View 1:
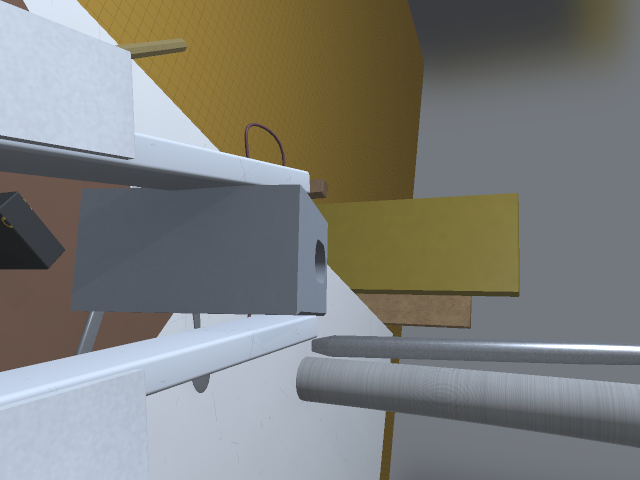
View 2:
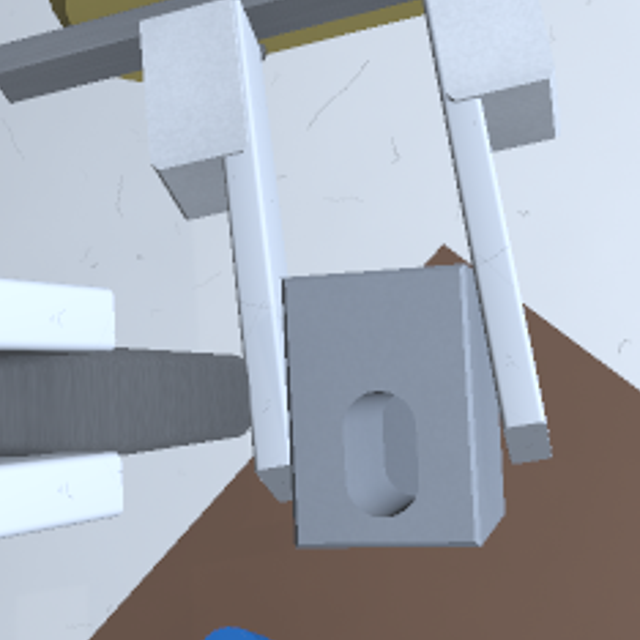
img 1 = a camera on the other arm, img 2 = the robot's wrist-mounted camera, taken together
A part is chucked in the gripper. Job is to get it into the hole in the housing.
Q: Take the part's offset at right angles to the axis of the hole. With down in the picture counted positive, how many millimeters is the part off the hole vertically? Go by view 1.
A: 18.6 mm

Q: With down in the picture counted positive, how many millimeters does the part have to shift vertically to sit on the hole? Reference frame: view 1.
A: -18.6 mm

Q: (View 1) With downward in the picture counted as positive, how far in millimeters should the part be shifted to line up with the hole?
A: -18.6 mm

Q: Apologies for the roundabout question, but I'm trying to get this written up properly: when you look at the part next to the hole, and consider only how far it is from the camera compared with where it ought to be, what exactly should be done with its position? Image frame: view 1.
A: Move it farther from the camera
